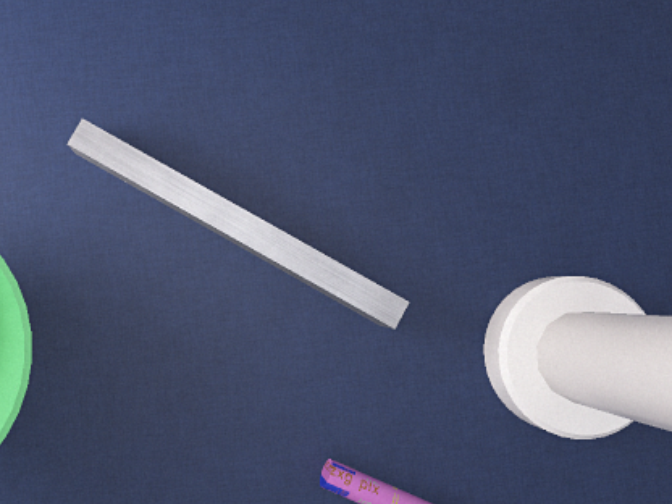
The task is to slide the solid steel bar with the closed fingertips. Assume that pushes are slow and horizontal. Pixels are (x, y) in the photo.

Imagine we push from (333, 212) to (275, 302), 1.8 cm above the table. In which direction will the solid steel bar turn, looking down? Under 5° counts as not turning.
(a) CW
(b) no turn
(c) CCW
a
